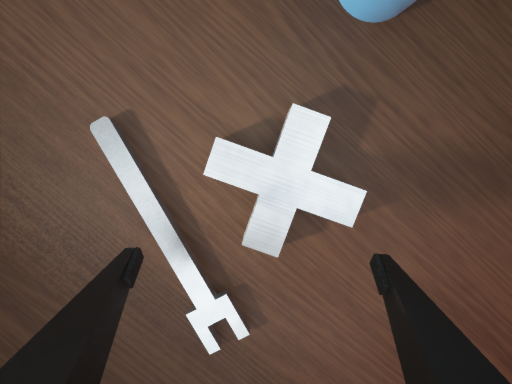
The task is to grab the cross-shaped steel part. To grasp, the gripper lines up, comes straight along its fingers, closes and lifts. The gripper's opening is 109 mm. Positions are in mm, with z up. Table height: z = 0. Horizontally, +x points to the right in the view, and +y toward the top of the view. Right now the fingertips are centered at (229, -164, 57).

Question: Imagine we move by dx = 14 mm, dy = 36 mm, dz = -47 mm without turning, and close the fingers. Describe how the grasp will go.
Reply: It's held firmly, and lifts cleanly.

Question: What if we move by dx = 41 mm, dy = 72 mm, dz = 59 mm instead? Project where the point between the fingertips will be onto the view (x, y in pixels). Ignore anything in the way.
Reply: (425, 51)

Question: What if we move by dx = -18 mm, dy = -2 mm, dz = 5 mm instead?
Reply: (218, 261)

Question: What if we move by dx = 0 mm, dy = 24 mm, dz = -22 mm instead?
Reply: (256, 199)

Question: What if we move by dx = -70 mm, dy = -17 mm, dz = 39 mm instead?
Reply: (58, 337)
